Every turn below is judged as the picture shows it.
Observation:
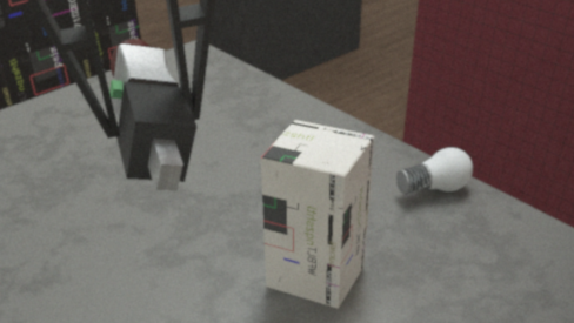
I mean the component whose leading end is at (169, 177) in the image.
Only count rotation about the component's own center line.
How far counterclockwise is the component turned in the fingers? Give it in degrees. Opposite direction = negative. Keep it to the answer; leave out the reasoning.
-19
